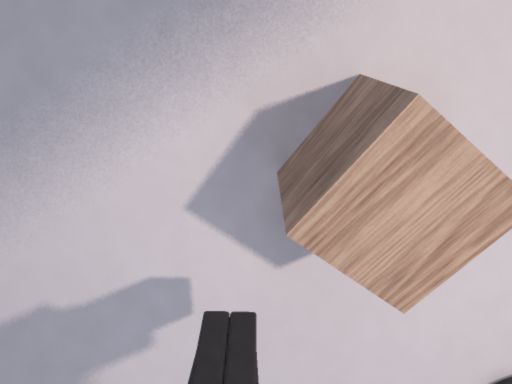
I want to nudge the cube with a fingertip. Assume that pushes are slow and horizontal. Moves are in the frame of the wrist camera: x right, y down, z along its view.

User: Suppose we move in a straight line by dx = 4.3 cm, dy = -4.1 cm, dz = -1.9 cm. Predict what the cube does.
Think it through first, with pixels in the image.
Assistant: The push goes from (230, 333) to (352, 236).
In the image, it goes mostly right.
The center of mass is at (380, 185). Projected to the push's height, it's at (395, 203).
The push's line passes through the center of mass.
Pushing right, through the center of mass, slides it with almost no turn.
Answer: It slides along with almost no turn.

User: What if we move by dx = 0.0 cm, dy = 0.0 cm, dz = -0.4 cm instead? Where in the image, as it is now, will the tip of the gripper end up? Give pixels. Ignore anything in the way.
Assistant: (229, 337)

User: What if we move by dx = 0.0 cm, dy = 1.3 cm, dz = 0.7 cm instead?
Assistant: (231, 356)

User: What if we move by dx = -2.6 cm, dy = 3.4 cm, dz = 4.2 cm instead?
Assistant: (187, 364)

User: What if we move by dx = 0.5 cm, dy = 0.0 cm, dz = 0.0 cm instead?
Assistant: (243, 333)

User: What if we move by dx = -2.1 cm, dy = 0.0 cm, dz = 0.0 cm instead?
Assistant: (177, 333)
